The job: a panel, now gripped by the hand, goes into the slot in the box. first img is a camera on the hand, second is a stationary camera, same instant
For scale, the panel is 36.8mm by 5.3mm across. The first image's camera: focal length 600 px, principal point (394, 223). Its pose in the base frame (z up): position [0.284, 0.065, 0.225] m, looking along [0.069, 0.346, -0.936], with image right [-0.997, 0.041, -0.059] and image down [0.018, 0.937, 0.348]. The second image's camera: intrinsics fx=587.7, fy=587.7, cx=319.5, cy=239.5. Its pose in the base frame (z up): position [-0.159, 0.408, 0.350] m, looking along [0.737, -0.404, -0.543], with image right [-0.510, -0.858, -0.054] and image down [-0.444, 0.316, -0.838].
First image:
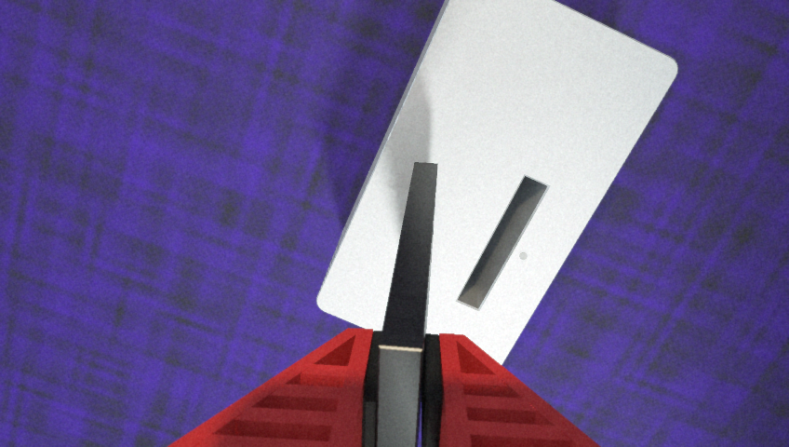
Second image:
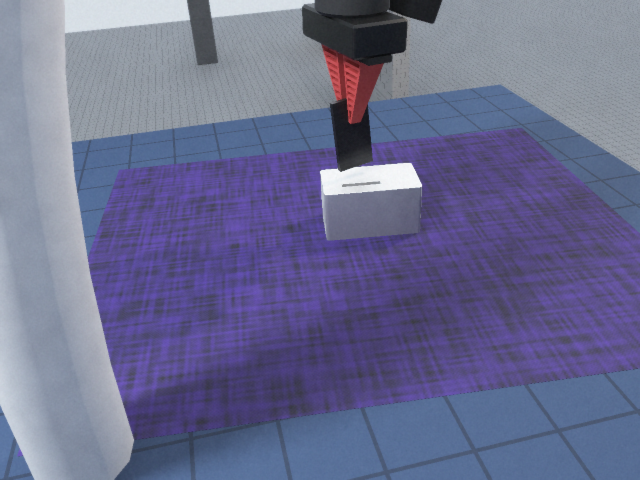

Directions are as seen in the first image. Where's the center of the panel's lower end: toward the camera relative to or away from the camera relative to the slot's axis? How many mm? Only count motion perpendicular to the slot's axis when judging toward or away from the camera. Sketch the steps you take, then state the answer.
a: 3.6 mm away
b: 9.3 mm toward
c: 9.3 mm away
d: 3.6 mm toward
The first image: leading end at (422, 235), slot at (500, 246)
The second image: leading end at (355, 165), slot at (361, 183)
Let g be the gap along the axis, d the offset away from the first image's camera, and s the offset to the right in the first image
s ≈ -18.9 mm
In the first image it looks -7.2 mm out along the axis: 0.4 g + 0.91 d + 0.14 s = -7.2
In the second image it looks 18.1 mm out along the axis: 0.89 g - 0.3 d - 0.35 s = 18.1
Solving: g = 9.8 mm, d = -9.3 mm
Answer: b
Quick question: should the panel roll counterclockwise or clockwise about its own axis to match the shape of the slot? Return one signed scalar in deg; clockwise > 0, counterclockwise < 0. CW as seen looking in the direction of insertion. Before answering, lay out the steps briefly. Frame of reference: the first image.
Across its leading end, its midline runs from (410, 234) to (433, 236)
Matched to the slot, that would run from (411, 231) to (432, 240)
So it's rolled about 22° counterclockwise
Answer: 22
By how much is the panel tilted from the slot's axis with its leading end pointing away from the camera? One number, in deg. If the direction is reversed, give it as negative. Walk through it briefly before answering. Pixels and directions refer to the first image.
Leading end at (422, 235)
50 mm back along its center line: (406, 367)
If it were straight, that would be at (417, 349)
The difference has a component of 17.1 px away from the camera
At about 5.34 px/mm, that's 17.1 / 5.34 = 3.2 mm
Its rear end leans asin(3.2 / 50) = 4° that way, so its leading end points toward the camera
Answer: -4
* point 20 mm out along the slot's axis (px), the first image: (510, 280)
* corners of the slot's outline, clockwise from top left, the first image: (525, 176), (548, 186), (478, 309), (457, 300)
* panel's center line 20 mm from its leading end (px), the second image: (353, 147)
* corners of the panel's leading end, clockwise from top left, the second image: (338, 170), (370, 159), (372, 161), (340, 172)
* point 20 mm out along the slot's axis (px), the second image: (360, 165)
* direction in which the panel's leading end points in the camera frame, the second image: [0.13, 0.83, 0.54]
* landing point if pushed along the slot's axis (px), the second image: (355, 174)
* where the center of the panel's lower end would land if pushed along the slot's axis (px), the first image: (422, 221)
